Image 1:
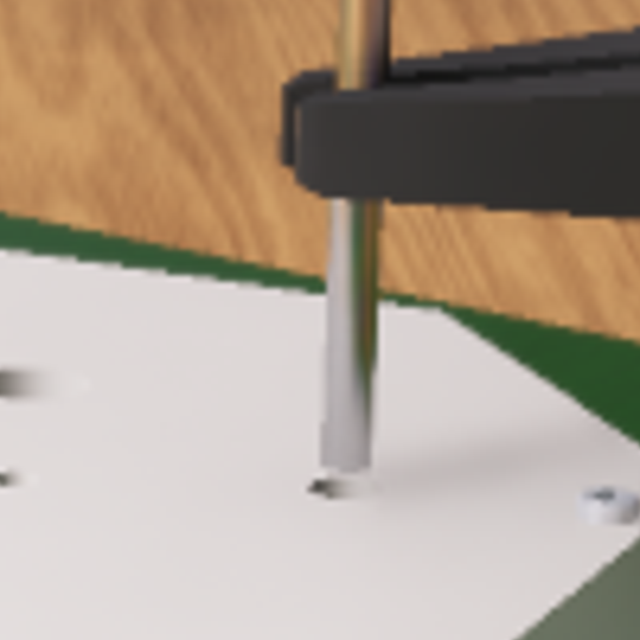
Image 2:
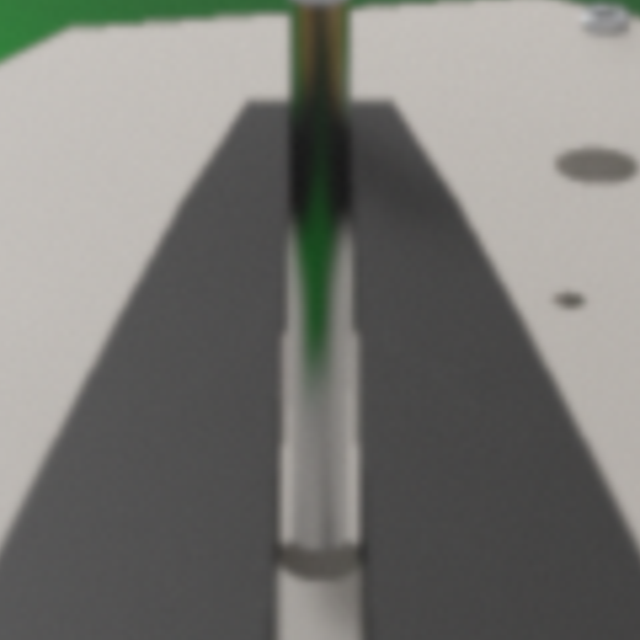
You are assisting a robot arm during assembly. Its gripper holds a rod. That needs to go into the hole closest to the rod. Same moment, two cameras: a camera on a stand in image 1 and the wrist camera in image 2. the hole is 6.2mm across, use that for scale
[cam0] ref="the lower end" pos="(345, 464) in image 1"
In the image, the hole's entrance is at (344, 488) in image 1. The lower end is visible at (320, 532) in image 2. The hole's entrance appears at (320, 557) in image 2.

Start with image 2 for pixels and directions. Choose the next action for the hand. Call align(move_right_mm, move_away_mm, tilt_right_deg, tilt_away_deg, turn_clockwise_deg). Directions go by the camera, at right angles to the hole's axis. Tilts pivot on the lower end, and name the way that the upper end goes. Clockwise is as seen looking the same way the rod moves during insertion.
align(0.0, 0.0, 0, 0, 0)
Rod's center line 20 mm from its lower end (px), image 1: (355, 234)
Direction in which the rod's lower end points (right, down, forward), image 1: [0.00, 0.90, 0.43]
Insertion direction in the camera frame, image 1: [0.00, 0.90, 0.43]
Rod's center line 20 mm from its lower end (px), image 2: (320, 286)
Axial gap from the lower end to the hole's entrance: 2.1 mm
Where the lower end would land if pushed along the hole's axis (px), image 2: (320, 557)
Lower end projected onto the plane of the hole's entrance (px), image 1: (344, 488)
